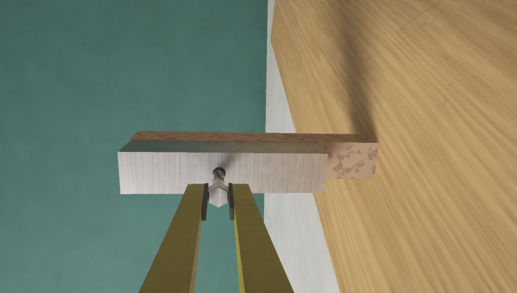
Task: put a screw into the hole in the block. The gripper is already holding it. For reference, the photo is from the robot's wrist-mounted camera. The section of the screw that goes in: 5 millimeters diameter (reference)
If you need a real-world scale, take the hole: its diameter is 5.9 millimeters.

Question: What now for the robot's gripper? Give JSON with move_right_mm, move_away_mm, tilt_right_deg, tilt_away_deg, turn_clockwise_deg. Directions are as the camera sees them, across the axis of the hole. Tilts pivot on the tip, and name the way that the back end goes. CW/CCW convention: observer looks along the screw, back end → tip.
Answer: {"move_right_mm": 0.4, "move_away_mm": -0.1, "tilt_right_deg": 0, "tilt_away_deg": 0, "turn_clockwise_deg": 0}
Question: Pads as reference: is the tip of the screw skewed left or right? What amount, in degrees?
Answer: 0 degrees
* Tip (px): (218, 175)
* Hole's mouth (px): (219, 173)
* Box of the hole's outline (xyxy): [212, 167, 225, 179]
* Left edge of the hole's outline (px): (212, 173)
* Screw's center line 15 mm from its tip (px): (218, 188)
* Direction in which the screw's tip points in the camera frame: [-0.12, -0.26, 0.96]
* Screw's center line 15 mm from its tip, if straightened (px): (218, 187)
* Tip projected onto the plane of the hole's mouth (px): (218, 173)
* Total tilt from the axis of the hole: 0 degrees
